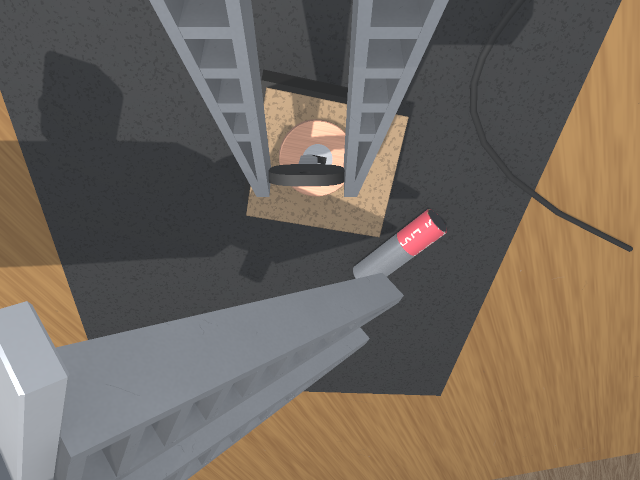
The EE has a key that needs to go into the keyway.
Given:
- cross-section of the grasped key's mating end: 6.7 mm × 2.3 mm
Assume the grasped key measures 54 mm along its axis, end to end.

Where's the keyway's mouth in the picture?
x=317, y=159

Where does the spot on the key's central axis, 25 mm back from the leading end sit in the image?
x=308, y=166

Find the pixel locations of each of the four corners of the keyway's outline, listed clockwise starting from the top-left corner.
x=309, y=154, x=326, y=157, x=325, y=164, x=308, y=161

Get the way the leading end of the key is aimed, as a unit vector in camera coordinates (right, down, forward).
[0.00, -0.28, 0.96]

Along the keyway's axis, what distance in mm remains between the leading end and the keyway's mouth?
Hard to tell from nearly end-on: probably 0 to 22 mm. A side view would settle it.

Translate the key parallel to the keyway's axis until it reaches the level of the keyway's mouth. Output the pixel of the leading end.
x=307, y=154

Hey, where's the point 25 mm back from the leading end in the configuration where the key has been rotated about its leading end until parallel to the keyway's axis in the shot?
x=316, y=167

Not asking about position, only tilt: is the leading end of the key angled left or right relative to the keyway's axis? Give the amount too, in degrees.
6.3 degrees right

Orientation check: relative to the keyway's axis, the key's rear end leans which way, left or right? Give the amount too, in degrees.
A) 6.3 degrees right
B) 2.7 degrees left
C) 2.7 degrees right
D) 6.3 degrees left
D

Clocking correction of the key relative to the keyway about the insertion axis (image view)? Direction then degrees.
CW 11.3 deg

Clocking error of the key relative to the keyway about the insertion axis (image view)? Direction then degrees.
CCW 11.3 deg

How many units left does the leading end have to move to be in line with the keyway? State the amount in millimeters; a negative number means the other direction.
-4.0

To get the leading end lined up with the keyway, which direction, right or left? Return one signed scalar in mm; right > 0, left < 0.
4.0

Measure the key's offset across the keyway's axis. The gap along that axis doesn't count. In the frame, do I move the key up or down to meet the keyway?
down

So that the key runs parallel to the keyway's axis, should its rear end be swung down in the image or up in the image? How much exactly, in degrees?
0.9 degrees down

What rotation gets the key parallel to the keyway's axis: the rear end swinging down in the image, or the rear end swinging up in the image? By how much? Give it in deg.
0.9 degrees down

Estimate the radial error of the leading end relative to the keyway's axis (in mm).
4.5
